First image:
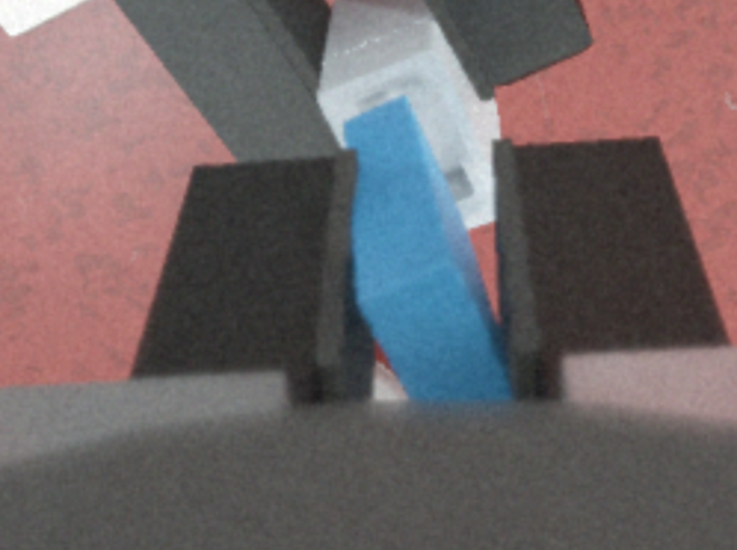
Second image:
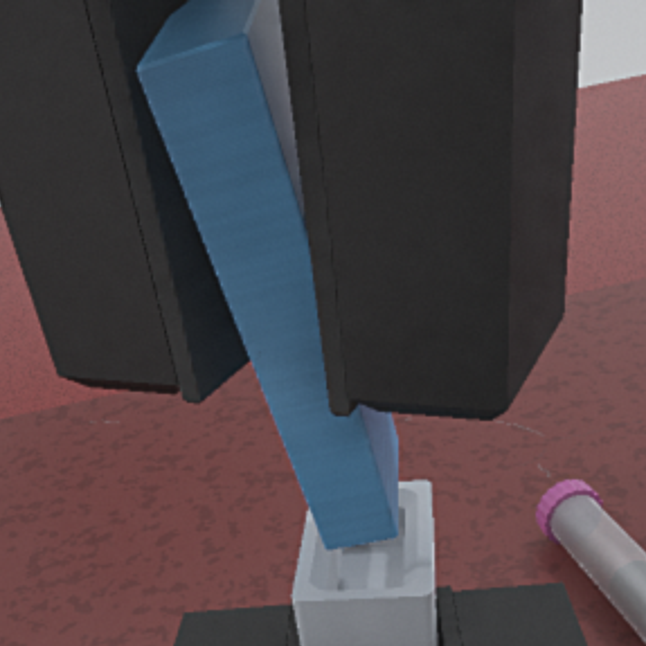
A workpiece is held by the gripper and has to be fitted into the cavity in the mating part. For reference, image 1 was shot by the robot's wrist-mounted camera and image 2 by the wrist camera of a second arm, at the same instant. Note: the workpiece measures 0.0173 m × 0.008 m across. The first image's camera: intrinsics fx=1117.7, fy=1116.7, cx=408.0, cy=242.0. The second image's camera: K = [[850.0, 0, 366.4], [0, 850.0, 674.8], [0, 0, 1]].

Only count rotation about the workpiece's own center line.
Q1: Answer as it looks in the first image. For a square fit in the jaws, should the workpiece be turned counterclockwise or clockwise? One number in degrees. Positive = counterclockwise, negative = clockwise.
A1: -19
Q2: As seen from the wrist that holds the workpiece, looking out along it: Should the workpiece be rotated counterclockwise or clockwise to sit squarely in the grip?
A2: clockwise
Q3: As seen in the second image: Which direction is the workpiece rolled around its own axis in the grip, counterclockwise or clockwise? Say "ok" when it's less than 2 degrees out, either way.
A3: counterclockwise
